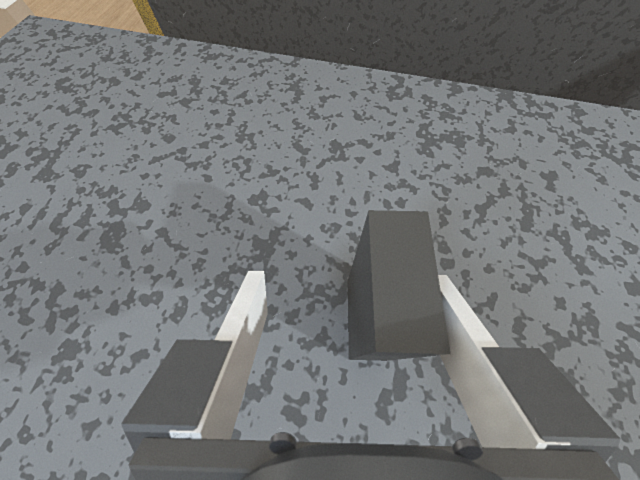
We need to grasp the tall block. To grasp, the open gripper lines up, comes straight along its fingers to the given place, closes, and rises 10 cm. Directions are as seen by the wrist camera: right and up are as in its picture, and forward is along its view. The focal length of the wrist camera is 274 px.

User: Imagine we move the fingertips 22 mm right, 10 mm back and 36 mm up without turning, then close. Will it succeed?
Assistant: Yes
